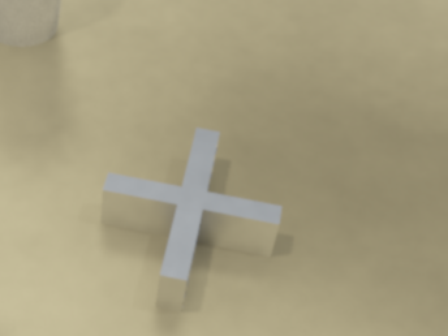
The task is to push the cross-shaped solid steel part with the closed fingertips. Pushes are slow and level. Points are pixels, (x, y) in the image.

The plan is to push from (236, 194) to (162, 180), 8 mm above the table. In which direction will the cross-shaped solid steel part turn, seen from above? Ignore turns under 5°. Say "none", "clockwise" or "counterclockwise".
counterclockwise
